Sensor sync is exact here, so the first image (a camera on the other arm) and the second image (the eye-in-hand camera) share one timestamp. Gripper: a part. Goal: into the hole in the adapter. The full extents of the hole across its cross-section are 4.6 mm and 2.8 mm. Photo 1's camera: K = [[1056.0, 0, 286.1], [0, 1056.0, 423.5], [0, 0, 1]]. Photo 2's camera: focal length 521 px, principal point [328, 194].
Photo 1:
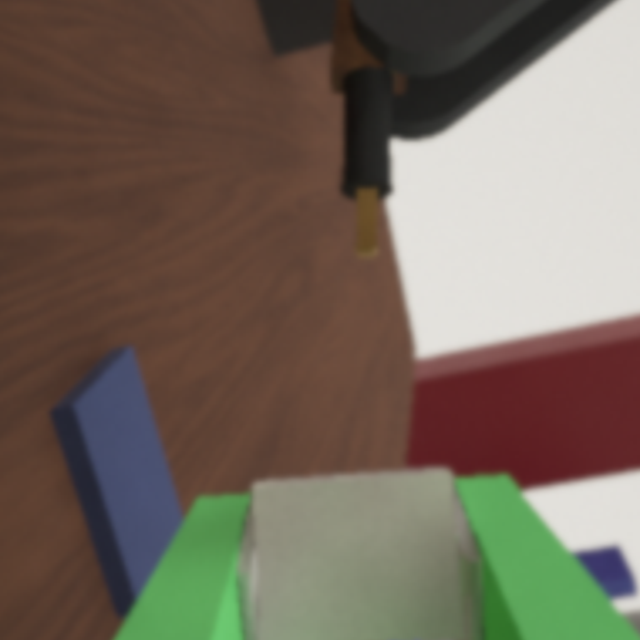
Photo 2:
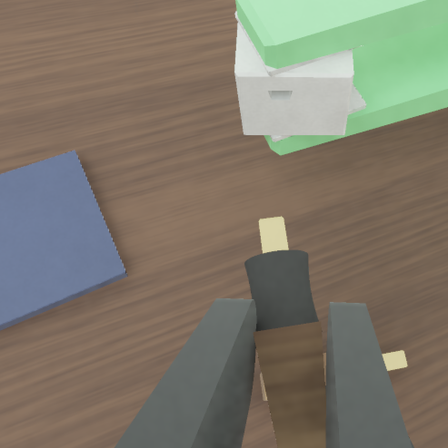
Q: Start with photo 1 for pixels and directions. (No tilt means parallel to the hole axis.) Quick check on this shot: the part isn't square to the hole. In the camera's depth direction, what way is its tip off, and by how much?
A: Away from the camera, 8°

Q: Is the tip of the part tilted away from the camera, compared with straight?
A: Yes

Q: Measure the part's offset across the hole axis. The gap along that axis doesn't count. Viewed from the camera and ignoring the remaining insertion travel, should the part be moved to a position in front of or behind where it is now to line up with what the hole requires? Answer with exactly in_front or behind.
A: in_front

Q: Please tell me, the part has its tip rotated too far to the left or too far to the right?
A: Too far to the left.

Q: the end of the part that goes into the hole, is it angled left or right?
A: left
